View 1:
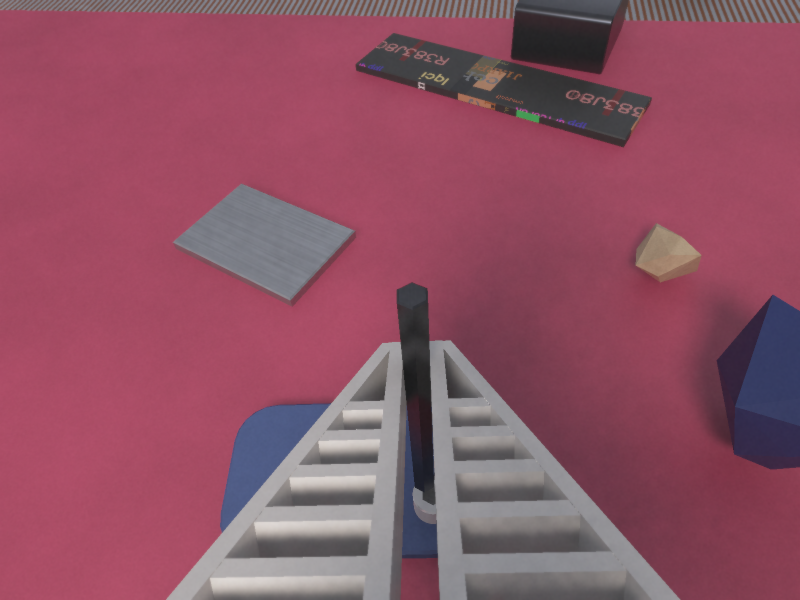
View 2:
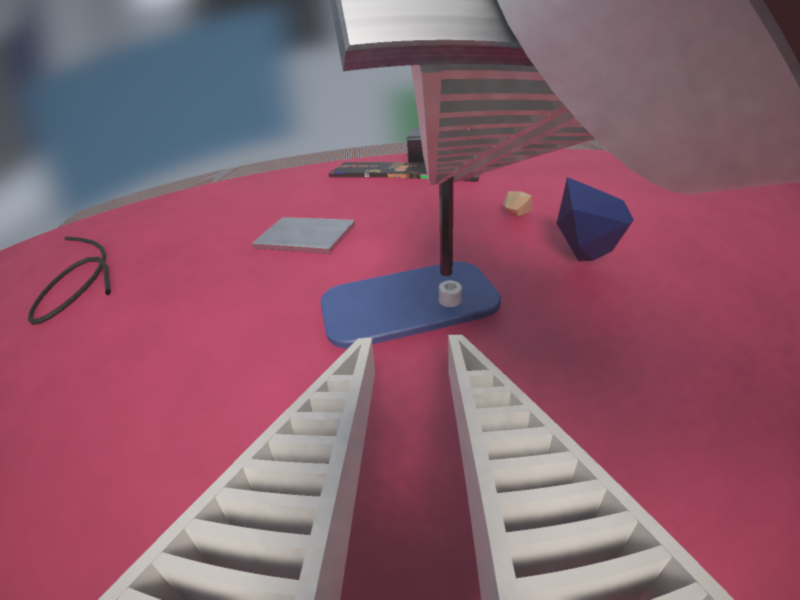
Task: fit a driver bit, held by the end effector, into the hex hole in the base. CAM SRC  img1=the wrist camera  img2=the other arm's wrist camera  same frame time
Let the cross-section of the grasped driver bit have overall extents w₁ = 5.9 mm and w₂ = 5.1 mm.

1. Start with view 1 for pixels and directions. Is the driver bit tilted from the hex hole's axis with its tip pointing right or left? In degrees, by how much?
0°
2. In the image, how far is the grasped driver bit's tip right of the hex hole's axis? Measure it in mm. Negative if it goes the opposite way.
-2.1
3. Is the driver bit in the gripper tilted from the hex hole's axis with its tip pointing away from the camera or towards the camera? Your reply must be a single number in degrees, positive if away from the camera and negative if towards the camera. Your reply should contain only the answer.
0
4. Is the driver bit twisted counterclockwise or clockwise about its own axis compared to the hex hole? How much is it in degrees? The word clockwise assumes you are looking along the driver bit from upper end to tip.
0°
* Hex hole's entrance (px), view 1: (432, 493)
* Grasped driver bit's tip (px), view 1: (424, 482)
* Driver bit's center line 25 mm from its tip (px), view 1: (421, 441)
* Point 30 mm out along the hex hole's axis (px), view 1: (430, 445)
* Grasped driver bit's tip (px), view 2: (446, 273)
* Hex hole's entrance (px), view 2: (450, 286)
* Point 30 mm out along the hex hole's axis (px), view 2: (450, 230)
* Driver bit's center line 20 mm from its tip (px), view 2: (446, 235)
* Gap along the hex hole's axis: 7.7 mm
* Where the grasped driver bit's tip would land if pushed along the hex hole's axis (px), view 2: (446, 287)
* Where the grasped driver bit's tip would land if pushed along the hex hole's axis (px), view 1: (425, 493)
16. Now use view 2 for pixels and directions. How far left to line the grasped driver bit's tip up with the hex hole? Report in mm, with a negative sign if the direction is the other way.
-2.0
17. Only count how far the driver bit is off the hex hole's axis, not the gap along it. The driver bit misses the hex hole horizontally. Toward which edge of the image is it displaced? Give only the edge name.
left
